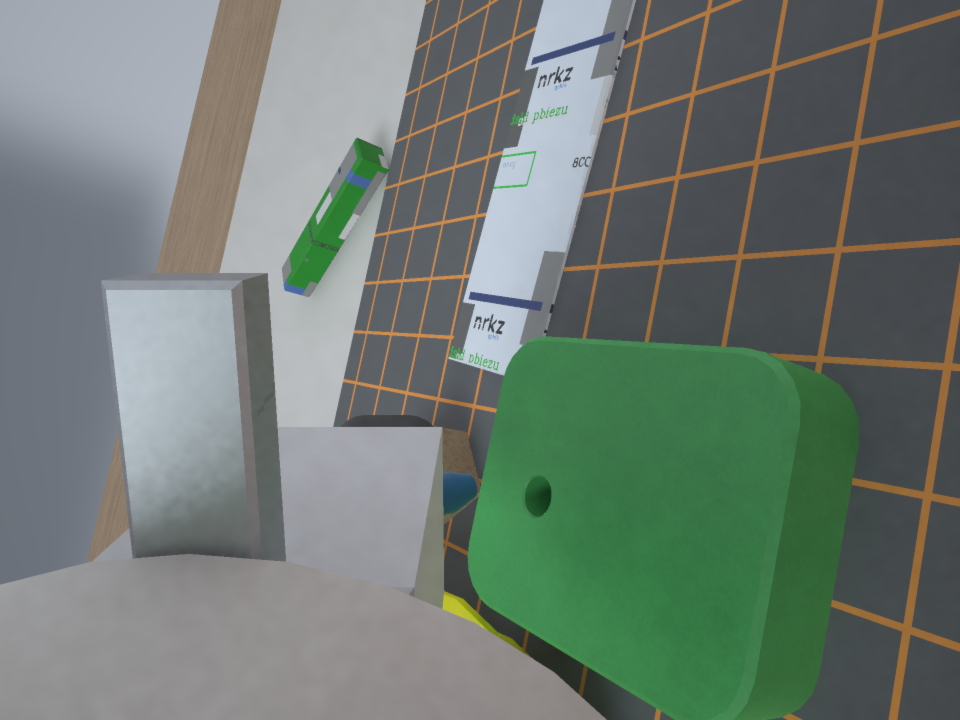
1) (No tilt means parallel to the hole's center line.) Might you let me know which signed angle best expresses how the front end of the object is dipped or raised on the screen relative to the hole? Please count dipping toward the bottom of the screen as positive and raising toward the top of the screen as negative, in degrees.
-19°
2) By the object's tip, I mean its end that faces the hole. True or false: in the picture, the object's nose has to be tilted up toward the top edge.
False
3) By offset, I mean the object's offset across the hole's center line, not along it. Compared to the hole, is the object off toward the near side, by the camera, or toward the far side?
Toward the far side, 3.1 mm.
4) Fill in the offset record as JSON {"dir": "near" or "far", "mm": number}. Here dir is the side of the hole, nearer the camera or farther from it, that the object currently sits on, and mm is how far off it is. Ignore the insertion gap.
{"dir": "far", "mm": 3.1}
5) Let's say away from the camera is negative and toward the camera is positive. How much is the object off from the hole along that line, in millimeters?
-3.1 mm
